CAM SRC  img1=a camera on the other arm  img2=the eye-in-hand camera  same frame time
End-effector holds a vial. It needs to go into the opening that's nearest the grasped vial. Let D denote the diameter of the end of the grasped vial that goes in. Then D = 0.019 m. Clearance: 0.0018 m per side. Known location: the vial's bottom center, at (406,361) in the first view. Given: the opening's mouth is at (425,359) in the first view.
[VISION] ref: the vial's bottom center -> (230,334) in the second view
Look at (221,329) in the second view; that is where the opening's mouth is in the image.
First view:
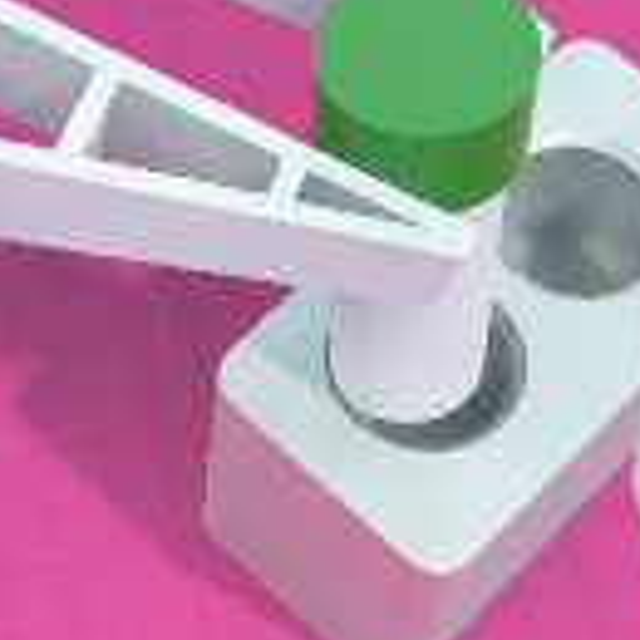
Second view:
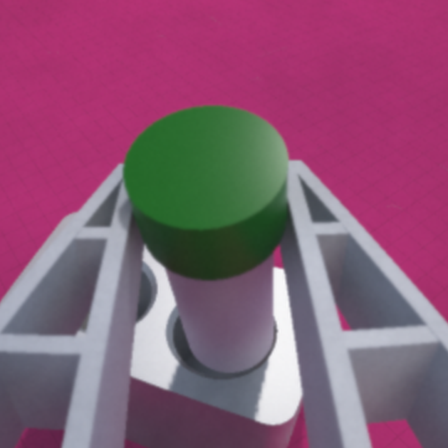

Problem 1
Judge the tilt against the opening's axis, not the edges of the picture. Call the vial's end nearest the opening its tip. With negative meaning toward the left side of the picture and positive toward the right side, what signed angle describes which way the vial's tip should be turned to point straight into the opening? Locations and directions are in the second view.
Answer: -4°
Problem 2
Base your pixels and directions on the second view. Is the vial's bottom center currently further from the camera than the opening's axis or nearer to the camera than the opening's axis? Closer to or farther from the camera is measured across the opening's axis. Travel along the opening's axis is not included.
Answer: nearer
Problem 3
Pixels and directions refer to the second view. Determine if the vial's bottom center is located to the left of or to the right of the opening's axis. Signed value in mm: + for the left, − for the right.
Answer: -2
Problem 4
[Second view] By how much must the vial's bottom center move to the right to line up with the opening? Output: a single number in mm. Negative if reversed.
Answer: -2
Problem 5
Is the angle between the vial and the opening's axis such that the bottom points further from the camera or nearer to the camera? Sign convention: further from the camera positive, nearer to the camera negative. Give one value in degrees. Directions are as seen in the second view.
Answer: 8
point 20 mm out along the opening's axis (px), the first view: (450,283)
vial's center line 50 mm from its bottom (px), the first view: (422,94)
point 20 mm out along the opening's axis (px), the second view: (221,276)
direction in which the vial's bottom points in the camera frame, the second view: [0.08, 0.61, 0.79]
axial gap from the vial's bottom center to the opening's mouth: 1 mm
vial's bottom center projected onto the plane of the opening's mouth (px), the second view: (230,337)
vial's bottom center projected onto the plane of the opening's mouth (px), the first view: (404,366)
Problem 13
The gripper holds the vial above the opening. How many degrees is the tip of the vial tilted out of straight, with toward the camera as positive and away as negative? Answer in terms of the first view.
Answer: +5°
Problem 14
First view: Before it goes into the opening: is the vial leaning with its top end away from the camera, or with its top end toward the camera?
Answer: away
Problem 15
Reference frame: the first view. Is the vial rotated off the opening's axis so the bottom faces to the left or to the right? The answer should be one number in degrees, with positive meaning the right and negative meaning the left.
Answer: 7
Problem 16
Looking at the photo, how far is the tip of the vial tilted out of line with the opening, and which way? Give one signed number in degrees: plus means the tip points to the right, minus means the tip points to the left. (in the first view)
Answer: 7°
